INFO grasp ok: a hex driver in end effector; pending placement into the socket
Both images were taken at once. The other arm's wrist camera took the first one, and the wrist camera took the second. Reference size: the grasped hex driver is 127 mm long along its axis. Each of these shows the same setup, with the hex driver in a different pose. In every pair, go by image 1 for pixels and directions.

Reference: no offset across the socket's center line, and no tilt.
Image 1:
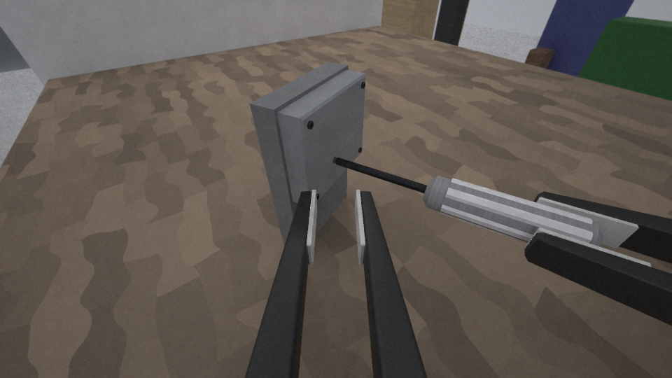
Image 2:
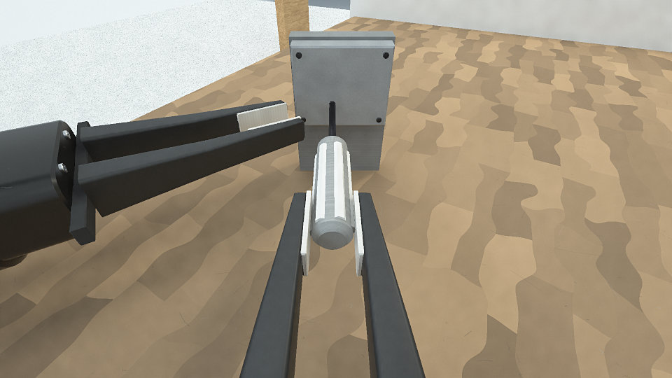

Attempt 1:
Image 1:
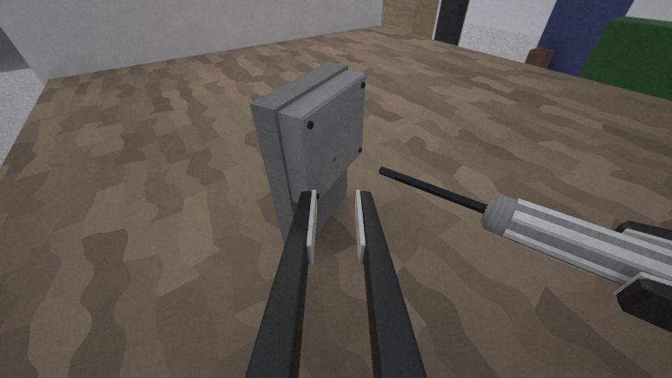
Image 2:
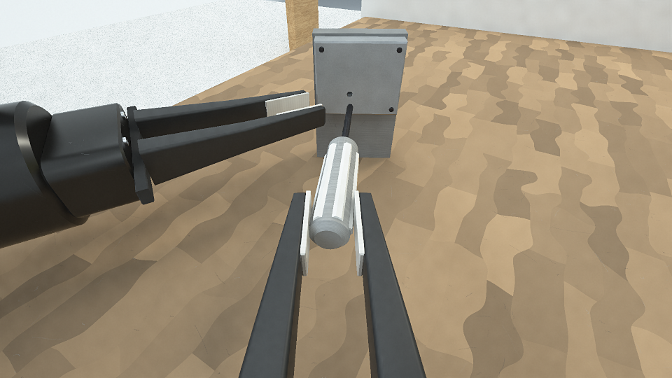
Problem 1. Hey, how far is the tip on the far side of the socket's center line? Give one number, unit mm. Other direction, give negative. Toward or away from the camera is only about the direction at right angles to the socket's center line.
-2.6
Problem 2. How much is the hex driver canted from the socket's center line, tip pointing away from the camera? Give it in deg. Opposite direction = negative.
4
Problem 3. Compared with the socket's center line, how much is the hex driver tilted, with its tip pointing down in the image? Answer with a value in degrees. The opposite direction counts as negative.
-3
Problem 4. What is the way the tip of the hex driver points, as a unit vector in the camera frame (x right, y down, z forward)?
[-0.81, -0.37, 0.45]

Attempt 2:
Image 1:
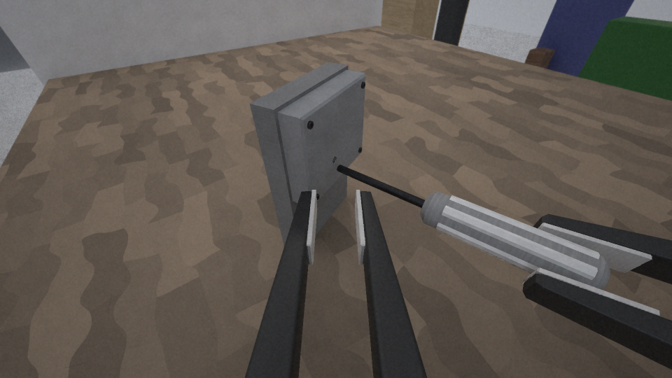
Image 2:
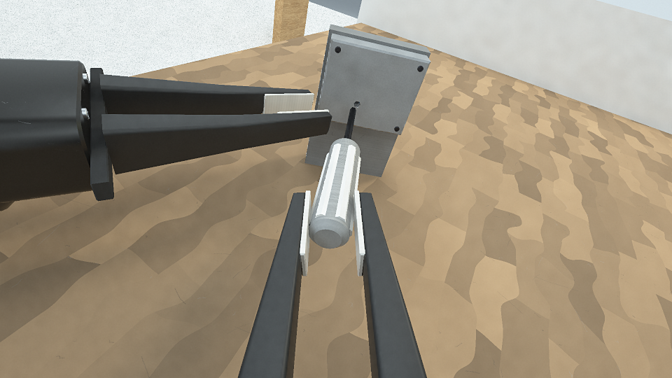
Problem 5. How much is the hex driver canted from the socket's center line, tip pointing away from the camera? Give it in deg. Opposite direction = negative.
5
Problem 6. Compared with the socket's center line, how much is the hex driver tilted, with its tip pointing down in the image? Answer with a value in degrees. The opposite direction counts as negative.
-4
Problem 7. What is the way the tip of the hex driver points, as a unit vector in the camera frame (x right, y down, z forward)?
[-0.80, -0.38, 0.46]
